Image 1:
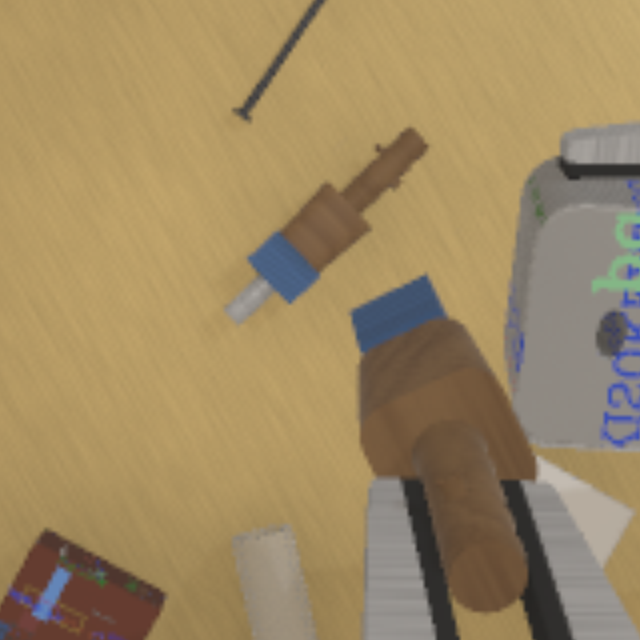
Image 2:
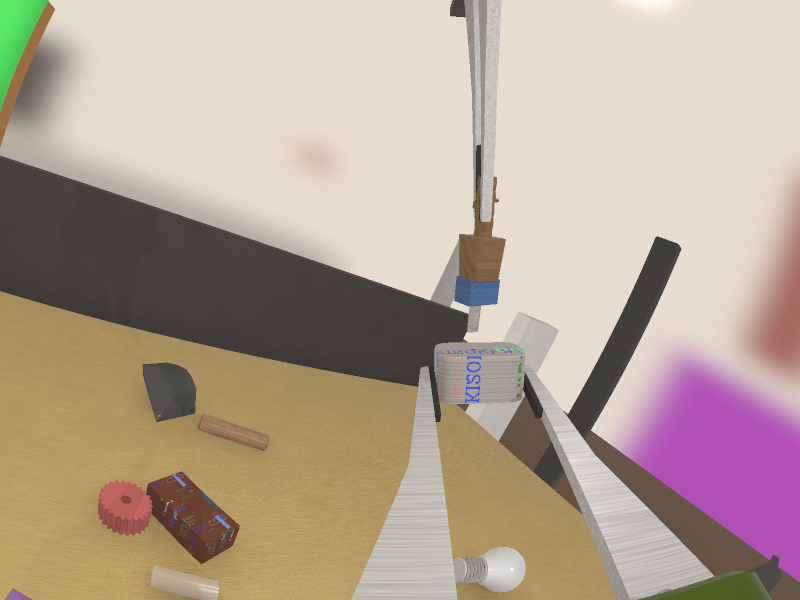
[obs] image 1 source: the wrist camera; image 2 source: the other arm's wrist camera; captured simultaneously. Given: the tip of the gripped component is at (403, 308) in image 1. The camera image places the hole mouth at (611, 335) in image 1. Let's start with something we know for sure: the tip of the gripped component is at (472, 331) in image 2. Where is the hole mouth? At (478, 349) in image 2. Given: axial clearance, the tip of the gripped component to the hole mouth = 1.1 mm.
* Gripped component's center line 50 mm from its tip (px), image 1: (460, 488)
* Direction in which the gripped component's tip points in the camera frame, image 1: [0.02, -0.31, 0.95]
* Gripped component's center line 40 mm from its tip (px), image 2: (482, 241)
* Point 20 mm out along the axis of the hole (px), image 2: (480, 298)
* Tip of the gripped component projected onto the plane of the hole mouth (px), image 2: (472, 333)
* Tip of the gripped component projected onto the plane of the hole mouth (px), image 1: (403, 304)
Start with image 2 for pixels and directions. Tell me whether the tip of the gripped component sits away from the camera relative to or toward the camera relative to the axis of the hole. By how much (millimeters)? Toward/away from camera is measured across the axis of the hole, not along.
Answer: Away, 27.4 mm
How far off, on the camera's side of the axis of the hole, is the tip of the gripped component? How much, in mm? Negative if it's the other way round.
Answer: -27.4
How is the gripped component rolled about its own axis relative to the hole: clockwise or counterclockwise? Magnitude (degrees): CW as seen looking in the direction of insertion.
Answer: Counterclockwise, 29.7°
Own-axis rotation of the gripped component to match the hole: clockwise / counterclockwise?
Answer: Clockwise
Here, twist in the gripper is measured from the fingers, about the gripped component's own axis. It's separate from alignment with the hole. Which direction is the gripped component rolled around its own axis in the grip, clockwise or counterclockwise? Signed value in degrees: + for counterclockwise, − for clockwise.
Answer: 29.5
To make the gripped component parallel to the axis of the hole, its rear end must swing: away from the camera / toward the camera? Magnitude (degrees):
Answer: Away, 4.4°
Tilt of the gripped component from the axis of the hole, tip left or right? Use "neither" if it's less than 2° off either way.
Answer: Left
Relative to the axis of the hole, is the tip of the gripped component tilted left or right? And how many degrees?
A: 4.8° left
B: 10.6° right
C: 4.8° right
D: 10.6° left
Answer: A
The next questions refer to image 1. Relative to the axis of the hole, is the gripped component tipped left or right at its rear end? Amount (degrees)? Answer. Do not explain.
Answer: Right, 6.1°
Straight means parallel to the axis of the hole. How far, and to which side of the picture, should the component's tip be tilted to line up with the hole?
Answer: 6.1° to the right
